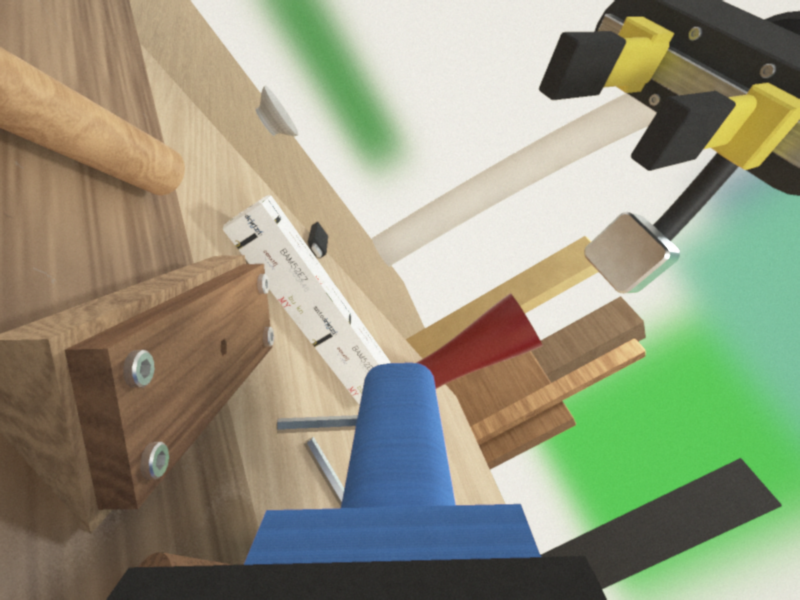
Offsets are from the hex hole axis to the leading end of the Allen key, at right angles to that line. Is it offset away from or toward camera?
Away
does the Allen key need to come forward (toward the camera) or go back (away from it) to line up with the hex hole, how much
forward, 14.5 mm
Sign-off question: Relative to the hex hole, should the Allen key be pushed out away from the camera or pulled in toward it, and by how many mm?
In toward the camera, 14.5 mm
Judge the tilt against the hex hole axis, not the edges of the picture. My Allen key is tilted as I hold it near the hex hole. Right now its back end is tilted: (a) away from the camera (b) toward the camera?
a
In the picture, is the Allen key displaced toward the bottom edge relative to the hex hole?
Yes
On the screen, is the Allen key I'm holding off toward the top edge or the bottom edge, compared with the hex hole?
bottom
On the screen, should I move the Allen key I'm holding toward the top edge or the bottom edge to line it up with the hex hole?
top
